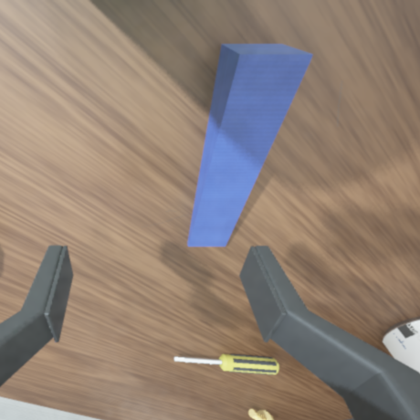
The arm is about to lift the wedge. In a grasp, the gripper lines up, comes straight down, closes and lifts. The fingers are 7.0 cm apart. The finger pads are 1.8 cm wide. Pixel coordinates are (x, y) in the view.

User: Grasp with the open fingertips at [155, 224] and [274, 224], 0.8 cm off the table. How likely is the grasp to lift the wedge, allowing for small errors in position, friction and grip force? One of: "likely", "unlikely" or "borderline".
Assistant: borderline
